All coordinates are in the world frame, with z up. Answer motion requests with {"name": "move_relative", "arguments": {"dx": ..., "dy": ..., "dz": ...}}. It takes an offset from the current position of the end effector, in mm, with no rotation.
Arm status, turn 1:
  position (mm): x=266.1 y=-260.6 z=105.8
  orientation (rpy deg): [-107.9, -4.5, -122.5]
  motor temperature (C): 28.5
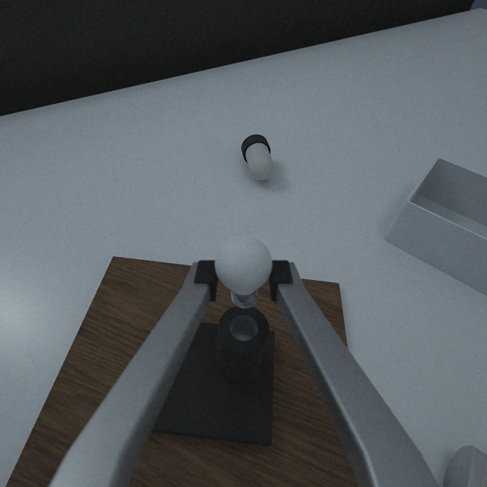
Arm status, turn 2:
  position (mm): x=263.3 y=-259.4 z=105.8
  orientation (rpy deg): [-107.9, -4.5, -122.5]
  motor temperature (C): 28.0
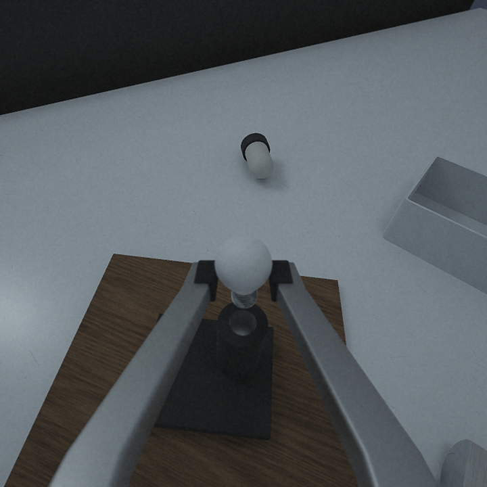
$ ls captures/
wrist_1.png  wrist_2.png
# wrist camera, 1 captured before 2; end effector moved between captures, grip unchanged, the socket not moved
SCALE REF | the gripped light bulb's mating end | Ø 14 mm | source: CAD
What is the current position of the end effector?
x=263.3 y=-259.4 z=105.8
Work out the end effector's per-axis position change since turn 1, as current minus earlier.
x=-2.8 y=1.2 z=0.0
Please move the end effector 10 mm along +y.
{"name": "move_relative", "arguments": {"dx": 0.0, "dy": 10.0, "dz": 0.0}}
